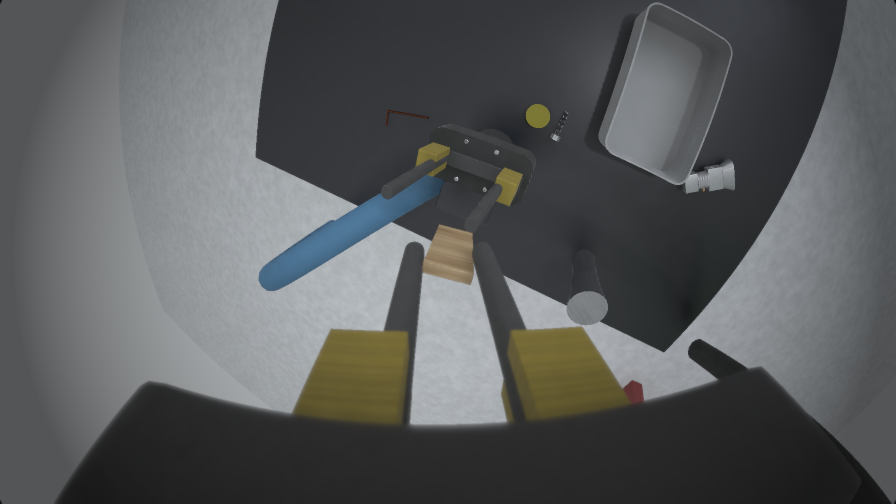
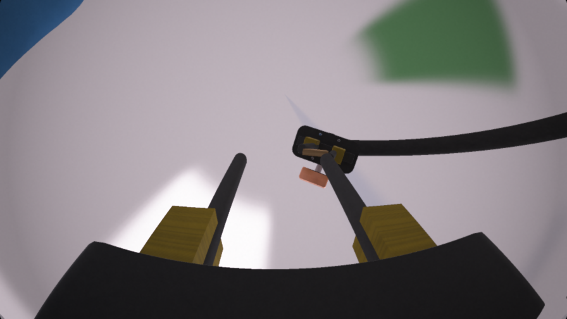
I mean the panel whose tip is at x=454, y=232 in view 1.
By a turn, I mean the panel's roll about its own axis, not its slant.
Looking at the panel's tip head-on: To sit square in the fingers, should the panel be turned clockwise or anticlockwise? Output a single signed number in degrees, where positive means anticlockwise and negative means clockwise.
-13.4

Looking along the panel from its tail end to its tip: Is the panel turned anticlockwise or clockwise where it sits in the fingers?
clockwise
